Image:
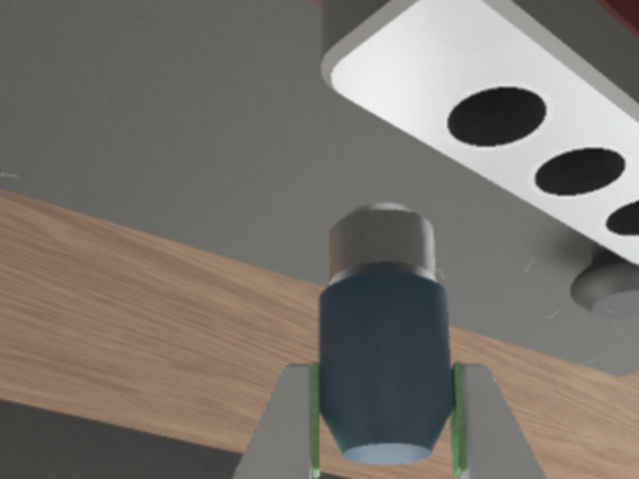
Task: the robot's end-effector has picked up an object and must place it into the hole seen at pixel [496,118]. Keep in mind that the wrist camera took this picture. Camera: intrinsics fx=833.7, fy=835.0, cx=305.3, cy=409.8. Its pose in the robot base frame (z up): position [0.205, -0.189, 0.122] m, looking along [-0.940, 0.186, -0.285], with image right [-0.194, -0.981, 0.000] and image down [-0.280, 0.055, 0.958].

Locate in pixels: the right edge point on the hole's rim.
[546, 112]

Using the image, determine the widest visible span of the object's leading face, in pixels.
72

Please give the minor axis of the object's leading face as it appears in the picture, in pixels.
36

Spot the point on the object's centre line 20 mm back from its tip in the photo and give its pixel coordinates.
[383, 335]

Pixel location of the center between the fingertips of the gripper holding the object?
[384, 368]

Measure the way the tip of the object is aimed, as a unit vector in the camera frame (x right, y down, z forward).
[0.00, -0.96, 0.29]

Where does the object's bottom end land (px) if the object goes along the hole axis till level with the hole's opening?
[376, 95]

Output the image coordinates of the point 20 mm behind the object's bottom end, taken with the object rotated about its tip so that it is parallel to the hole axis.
[383, 335]

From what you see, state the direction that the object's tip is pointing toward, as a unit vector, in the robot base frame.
[0.00, 0.00, -1.00]

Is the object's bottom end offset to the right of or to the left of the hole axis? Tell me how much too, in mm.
20.5 mm left

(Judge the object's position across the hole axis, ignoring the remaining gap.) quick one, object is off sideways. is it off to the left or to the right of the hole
to the left

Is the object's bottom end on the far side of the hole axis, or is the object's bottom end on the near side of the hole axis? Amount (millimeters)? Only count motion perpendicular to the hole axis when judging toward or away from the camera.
10.2 mm to the near side

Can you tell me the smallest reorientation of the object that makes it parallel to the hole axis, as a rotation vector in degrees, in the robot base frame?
[0, 0, 0]

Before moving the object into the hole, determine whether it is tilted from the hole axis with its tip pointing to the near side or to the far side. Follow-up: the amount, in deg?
0 degrees

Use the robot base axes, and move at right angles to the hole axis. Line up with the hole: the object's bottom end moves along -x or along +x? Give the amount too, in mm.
10.4 mm -x

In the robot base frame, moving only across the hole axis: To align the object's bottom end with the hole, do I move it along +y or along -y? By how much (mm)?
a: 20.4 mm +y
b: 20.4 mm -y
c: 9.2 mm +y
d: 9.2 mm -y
b

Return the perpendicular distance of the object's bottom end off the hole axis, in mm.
22.9
